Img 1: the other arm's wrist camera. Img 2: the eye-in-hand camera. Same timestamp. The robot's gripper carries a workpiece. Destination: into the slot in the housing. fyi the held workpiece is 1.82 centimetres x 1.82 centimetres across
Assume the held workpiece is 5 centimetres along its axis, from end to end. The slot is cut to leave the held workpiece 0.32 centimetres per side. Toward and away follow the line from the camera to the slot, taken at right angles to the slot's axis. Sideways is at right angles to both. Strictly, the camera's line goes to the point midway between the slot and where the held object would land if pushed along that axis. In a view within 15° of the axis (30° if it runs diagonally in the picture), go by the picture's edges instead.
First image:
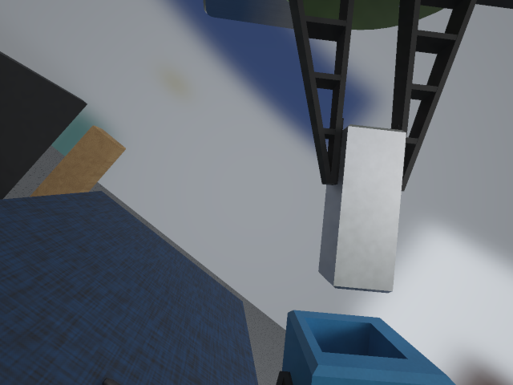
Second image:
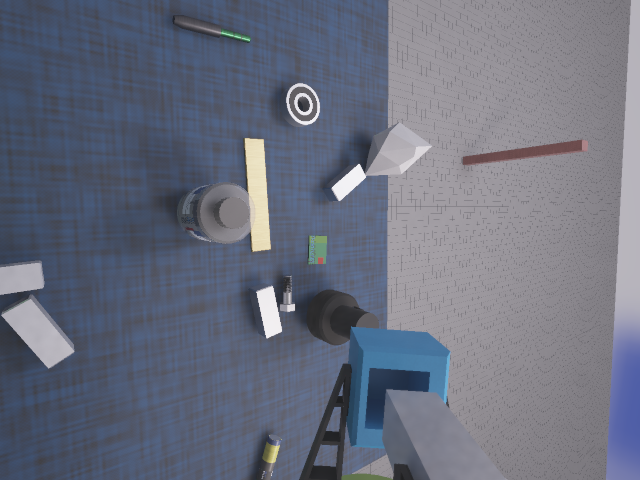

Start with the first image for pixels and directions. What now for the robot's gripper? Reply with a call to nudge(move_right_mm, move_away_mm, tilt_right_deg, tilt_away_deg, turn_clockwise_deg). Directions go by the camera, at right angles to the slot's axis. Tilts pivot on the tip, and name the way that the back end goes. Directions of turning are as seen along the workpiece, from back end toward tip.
nudge(0.8, -1.9, 0, 0, 0)

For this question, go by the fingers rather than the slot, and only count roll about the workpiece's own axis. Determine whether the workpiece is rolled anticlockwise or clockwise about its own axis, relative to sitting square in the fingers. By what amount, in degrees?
0 deg

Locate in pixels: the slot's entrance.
[349, 335]

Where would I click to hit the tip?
[351, 283]

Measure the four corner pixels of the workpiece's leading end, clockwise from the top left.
[321, 274], [365, 279], [388, 293], [335, 288]

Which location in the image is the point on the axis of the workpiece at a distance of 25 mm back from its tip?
[358, 208]

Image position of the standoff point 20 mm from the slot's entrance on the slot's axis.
[355, 273]

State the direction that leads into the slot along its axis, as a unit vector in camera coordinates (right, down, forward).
[-0.10, 0.99, -0.03]

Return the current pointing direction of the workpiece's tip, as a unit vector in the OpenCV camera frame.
[-0.10, 0.99, -0.03]

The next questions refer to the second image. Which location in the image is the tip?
[408, 415]

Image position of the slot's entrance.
[397, 400]

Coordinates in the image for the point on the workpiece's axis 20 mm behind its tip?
[426, 447]

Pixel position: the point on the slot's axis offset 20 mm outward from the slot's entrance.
[411, 426]

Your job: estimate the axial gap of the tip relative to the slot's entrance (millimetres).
16

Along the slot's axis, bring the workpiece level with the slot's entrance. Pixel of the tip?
[397, 395]

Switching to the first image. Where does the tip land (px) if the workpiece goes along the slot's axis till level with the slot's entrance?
[347, 332]
